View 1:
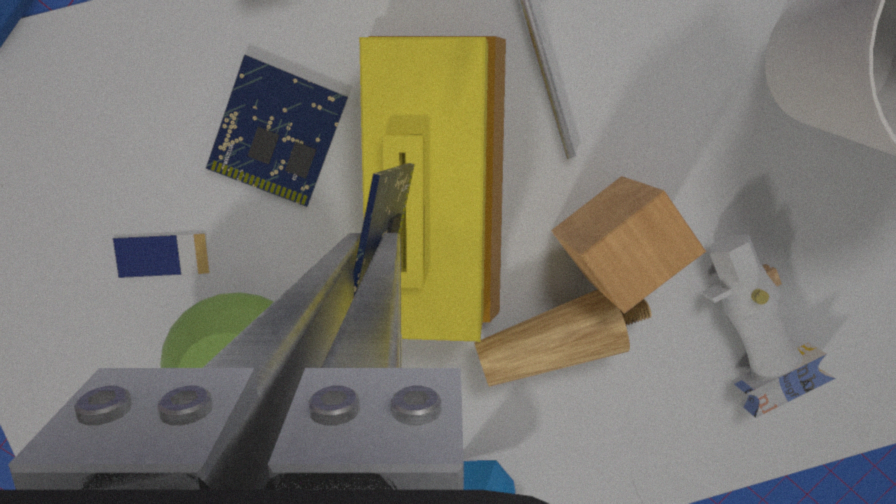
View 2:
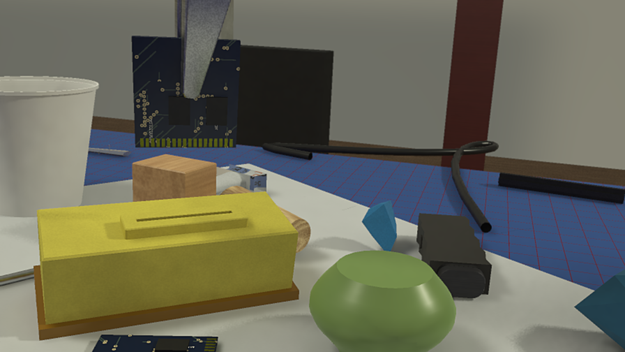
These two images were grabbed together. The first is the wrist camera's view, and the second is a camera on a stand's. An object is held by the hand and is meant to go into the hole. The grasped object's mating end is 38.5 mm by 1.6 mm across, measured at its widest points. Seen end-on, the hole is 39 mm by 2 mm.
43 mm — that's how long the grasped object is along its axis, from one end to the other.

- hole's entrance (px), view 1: (402,213)
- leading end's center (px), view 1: (398,231)
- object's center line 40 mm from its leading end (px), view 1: (362,259)
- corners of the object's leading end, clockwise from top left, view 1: (409,162), (414,164), (387,296), (381,295)
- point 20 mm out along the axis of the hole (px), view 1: (392,225)
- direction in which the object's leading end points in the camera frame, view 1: [0.12, -0.18, 0.98]
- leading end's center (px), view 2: (186,147)
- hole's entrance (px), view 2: (185,215)
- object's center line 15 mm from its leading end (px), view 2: (186,111)
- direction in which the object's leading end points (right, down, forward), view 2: [-0.09, 0.89, 0.45]
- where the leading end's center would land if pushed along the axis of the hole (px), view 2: (183,212)
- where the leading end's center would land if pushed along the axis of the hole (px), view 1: (412,213)
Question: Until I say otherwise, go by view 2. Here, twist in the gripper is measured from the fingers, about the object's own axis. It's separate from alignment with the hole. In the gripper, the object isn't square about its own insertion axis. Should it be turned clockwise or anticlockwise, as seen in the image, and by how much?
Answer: anticlockwise, 13°
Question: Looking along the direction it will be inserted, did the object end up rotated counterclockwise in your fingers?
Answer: No
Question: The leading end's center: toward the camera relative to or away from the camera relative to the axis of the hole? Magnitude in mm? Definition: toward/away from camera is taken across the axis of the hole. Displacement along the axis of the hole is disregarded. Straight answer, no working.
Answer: away, 3 mm
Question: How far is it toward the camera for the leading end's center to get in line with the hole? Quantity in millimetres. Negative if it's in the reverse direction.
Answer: 3
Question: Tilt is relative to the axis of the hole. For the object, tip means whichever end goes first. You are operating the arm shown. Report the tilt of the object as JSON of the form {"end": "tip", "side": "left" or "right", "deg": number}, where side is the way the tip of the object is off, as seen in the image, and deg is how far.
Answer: {"end": "tip", "side": "right", "deg": 2}
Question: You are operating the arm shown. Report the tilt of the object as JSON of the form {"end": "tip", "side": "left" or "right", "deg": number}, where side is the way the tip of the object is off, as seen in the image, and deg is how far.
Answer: {"end": "tip", "side": "right", "deg": 2}
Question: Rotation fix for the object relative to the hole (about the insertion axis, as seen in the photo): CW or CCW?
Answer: CCW
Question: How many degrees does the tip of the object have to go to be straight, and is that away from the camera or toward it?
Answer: 3°, toward the camera
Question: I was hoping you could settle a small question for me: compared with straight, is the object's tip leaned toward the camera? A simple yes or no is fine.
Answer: No
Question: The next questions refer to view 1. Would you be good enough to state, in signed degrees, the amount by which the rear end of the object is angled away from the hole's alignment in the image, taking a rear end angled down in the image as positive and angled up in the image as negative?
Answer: -2°
